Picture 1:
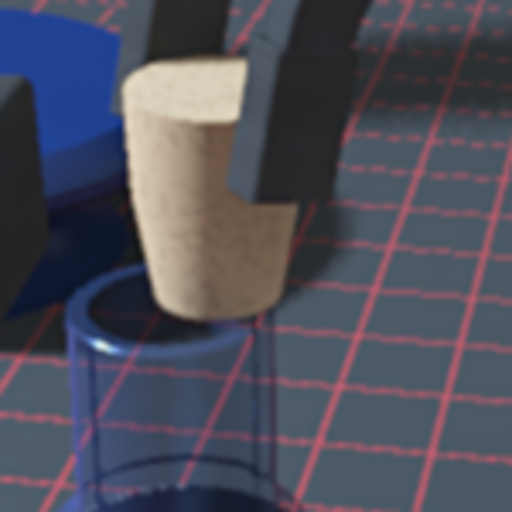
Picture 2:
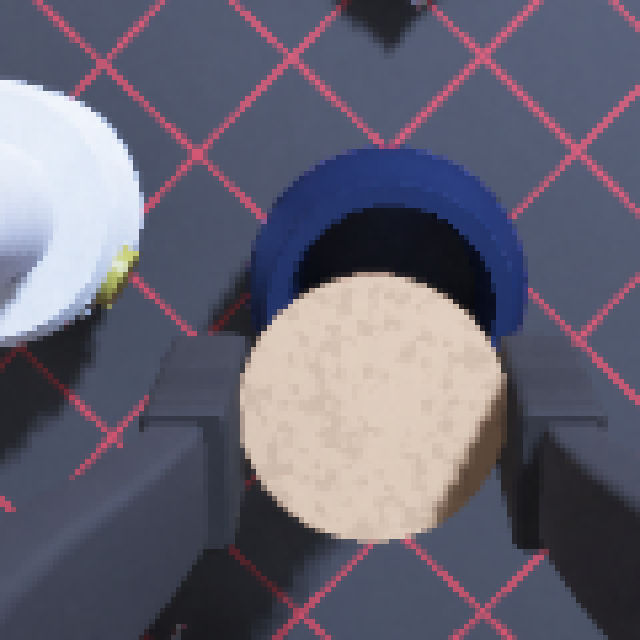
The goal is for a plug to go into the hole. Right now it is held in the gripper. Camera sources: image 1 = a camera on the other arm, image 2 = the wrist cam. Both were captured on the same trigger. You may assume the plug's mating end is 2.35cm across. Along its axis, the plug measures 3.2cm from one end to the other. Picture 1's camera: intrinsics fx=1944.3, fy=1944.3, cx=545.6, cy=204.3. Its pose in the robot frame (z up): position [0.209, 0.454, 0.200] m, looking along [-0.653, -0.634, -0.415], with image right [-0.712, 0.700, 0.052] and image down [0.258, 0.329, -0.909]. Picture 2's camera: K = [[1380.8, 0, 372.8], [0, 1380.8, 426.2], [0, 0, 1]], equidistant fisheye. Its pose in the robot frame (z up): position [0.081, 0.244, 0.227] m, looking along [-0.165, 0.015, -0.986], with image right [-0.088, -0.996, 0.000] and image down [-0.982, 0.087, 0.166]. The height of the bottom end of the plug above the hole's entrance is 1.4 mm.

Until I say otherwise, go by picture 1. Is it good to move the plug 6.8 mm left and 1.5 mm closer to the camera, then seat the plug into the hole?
Yes. It's already straight, so go ahead.
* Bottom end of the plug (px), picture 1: (219, 290)
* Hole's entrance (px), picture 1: (171, 305)
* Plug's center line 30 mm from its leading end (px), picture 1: (215, 99)
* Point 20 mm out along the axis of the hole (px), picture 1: (167, 179)
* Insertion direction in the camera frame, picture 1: [-0.05, 0.91, 0.41]
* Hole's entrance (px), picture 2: (391, 309)
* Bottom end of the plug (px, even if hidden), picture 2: (373, 368)
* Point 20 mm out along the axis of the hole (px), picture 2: (393, 325)
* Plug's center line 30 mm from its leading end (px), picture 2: (373, 407)
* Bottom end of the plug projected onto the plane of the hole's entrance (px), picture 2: (373, 366)
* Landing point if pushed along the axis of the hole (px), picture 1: (219, 299)
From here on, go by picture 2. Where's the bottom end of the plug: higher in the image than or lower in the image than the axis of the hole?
Lower
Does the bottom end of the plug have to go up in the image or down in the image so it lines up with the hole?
Up
